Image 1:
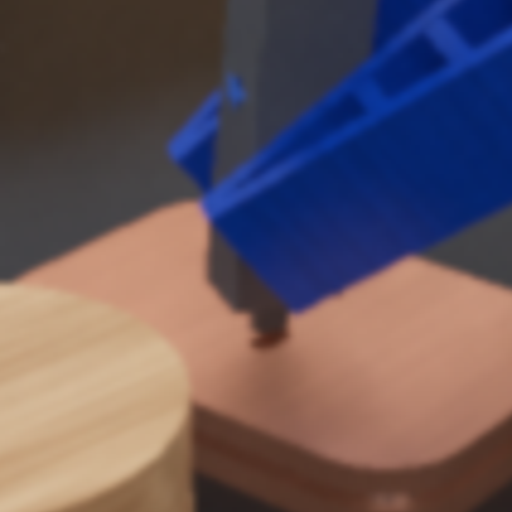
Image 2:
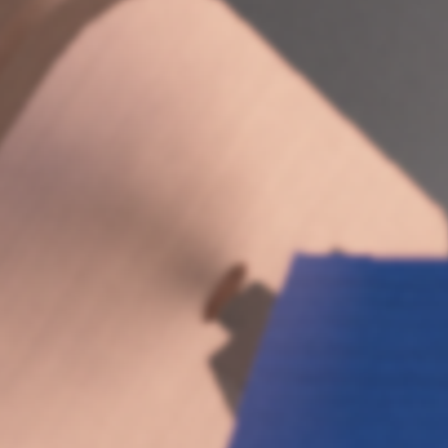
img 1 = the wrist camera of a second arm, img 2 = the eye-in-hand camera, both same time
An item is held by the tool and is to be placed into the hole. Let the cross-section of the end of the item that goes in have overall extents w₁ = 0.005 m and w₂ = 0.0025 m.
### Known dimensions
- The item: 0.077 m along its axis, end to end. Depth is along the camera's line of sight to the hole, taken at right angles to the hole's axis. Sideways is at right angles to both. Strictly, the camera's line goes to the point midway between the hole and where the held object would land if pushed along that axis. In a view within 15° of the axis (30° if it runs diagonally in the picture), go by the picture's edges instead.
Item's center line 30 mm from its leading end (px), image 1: [293, 88]
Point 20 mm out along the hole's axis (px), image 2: [425, 431]
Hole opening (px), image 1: [270, 338]
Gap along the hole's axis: 1.5 mm
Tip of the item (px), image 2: [240, 303]

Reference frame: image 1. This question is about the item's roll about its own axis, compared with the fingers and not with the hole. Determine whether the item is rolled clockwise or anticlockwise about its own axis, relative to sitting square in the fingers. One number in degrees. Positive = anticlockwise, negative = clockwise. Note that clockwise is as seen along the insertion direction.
+10
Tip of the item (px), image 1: [268, 326]

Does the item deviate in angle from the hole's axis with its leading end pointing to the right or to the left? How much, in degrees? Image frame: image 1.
Left, 5°

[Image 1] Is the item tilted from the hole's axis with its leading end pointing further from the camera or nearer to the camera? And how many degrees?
Further, 4°

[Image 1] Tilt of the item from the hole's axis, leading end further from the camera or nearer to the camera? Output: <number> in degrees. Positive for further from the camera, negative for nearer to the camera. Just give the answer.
+4
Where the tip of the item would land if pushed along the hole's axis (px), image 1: [268, 337]
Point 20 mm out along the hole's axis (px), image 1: [270, 177]
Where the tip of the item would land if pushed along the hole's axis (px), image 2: [226, 294]

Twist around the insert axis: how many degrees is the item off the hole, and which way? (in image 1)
25°, clockwise

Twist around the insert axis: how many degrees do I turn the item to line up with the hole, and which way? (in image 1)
25°, counterclockwise
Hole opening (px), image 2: [225, 293]
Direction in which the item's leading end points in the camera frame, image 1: [-0.10, 0.89, 0.44]
